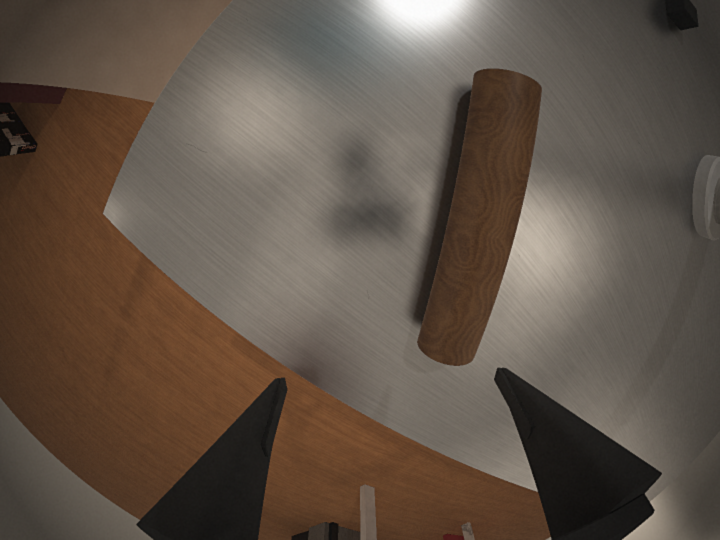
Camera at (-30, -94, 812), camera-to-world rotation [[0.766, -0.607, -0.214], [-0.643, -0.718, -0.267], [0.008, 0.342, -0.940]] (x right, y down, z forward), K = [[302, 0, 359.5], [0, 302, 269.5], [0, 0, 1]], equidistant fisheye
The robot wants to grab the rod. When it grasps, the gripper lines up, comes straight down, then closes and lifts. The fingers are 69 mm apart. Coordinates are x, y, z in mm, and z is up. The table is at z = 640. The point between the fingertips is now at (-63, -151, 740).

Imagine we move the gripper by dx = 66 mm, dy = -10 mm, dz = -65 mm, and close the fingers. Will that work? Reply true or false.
false

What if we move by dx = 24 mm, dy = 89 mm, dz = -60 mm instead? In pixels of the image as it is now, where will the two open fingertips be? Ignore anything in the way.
(221, 134) and (373, 121)

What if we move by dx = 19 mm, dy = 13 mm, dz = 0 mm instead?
(297, 325) and (526, 314)

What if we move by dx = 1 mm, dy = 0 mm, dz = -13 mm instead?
(295, 358) and (485, 350)

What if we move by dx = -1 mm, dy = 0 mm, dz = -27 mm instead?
(298, 339) and (468, 333)

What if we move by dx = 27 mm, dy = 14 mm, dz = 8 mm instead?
(312, 320) and (560, 307)

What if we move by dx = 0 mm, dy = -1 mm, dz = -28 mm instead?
(302, 339) and (471, 333)

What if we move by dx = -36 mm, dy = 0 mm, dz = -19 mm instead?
(240, 390) and (403, 392)
